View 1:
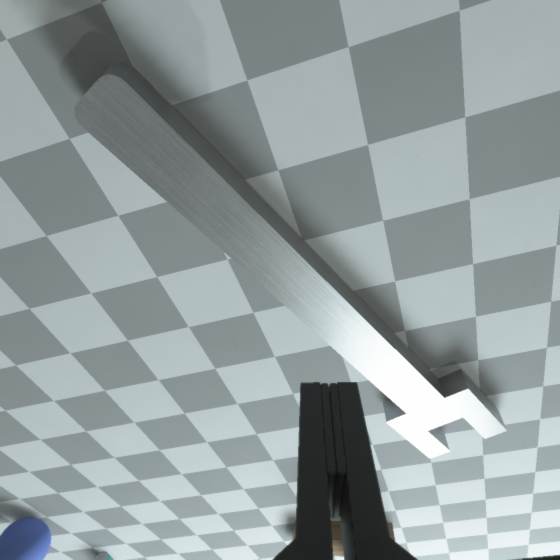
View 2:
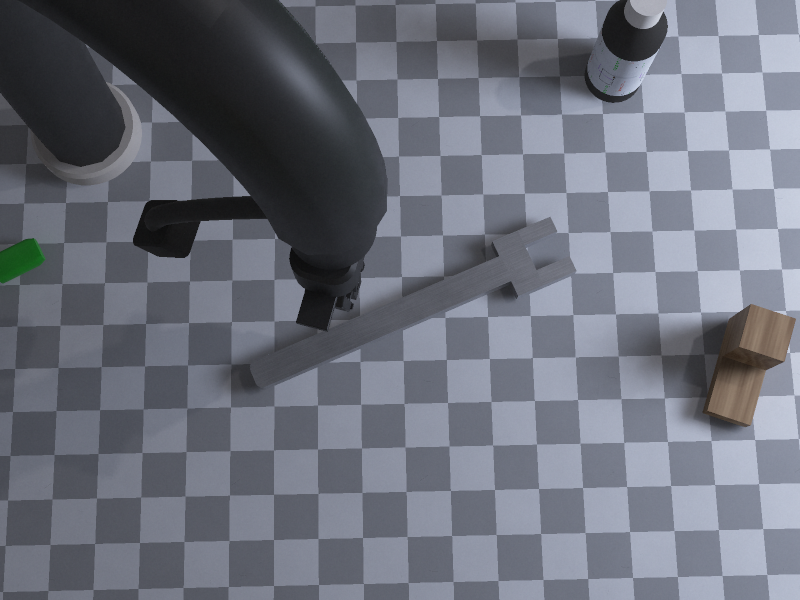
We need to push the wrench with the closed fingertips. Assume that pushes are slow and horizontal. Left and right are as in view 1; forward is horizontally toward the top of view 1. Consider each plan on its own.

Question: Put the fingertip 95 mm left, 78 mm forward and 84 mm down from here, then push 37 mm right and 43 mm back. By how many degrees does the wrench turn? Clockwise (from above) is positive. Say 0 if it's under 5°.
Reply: 0

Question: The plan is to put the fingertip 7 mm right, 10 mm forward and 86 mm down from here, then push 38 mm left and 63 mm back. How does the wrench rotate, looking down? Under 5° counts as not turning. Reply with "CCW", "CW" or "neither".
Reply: CCW

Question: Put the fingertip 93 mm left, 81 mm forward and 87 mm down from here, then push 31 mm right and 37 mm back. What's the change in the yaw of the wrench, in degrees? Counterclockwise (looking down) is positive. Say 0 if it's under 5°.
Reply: 0

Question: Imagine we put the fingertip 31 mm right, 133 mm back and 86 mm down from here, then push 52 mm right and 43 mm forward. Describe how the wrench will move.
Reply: It slides, and turns counterclockwise by about 20° (seen from above).

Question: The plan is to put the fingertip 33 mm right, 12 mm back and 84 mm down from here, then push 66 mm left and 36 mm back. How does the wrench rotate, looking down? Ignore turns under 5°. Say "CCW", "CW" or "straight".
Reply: CCW

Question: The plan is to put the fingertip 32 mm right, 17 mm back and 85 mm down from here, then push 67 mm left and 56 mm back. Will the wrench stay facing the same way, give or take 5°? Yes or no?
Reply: No

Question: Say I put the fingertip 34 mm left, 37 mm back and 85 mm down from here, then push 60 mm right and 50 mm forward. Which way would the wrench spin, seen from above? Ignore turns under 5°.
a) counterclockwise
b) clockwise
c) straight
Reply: b

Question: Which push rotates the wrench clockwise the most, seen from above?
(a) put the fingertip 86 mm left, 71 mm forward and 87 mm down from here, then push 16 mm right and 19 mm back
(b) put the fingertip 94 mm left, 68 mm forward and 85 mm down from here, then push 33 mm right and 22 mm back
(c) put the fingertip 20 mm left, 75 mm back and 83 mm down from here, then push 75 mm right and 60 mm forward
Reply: (c)

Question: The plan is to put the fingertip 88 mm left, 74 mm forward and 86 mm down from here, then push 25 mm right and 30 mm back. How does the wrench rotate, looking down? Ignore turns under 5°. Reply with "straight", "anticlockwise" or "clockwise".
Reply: straight
